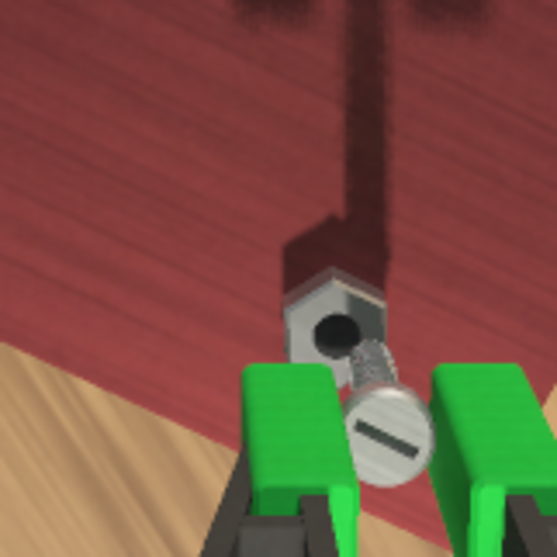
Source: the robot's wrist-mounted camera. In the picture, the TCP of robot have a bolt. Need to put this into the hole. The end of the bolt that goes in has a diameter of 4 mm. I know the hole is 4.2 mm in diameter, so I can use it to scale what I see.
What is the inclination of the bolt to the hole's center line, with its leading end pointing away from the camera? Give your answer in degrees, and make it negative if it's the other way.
5
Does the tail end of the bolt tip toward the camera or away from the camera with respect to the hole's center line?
toward
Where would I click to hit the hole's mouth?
(336, 336)
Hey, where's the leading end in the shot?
(370, 361)
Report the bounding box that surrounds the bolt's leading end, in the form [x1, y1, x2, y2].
[348, 340, 392, 383]
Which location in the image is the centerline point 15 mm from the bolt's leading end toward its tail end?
(379, 406)
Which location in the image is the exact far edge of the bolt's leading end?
(375, 382)
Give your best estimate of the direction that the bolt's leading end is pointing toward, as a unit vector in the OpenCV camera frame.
[0.05, -0.19, 0.98]
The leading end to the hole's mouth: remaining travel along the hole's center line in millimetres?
0.9 mm
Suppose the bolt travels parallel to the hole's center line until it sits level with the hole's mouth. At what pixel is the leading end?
(369, 358)
